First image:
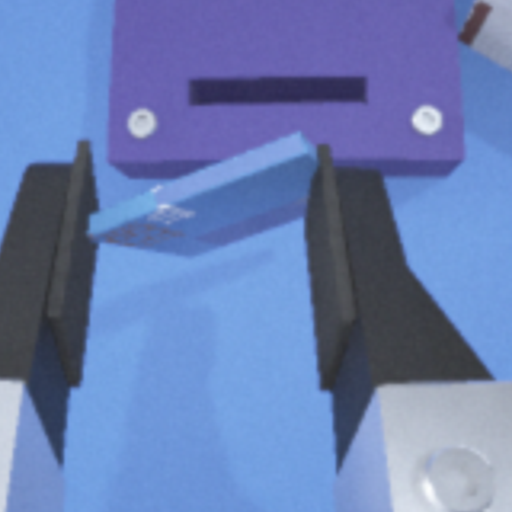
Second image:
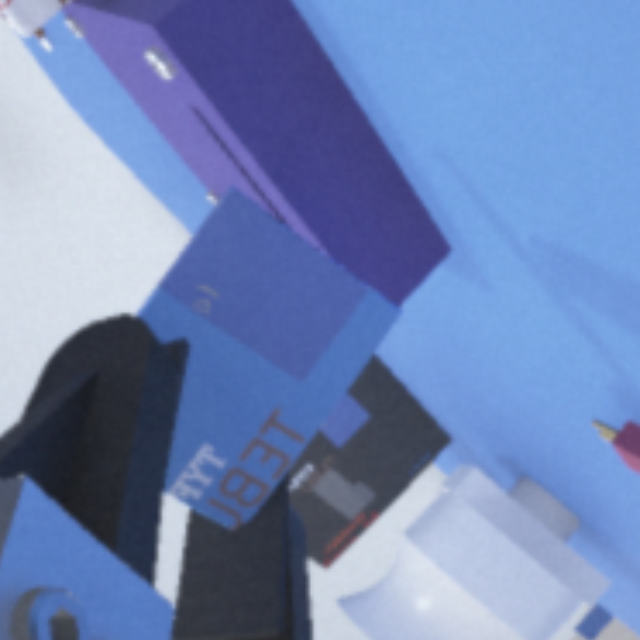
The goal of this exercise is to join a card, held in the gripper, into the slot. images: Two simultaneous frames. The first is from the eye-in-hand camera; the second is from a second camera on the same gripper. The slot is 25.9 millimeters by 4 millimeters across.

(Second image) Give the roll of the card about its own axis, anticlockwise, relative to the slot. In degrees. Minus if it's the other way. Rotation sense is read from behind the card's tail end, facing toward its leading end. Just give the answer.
18

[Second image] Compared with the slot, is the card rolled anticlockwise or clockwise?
Anticlockwise

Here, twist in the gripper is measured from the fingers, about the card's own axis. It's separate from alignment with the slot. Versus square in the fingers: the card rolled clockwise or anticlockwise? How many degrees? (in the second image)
18° anticlockwise

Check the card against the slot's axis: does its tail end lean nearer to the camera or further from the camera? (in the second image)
Further

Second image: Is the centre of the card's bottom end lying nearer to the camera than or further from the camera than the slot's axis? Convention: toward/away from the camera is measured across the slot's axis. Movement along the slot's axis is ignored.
Nearer

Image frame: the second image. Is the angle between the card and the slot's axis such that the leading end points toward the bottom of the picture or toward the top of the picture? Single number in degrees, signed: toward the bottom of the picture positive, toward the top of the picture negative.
-10

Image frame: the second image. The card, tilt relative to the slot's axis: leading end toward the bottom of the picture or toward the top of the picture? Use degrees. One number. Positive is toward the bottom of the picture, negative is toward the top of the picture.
-10

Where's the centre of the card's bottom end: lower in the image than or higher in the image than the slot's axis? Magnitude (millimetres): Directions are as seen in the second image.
11.7 mm lower

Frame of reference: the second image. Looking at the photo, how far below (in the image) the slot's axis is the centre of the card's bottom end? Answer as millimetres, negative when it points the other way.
11.7

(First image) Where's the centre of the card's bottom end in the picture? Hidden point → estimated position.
(268, 222)

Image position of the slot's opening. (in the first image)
(277, 89)

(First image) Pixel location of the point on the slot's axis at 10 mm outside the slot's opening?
(273, 67)

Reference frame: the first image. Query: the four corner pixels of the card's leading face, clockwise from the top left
(188, 244), (348, 185), (353, 200), (192, 258)

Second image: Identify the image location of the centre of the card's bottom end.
(319, 250)

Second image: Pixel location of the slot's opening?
(249, 179)

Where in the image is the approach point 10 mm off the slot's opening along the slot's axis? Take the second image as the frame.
(193, 233)

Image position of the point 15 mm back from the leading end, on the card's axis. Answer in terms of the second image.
(238, 362)

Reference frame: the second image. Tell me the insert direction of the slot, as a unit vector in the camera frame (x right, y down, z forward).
[0.69, -0.66, 0.28]

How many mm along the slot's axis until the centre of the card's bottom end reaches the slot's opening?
2.4 mm

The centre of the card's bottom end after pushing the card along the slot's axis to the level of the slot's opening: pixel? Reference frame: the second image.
(335, 235)

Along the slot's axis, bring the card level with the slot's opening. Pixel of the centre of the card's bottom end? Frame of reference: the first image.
(269, 224)
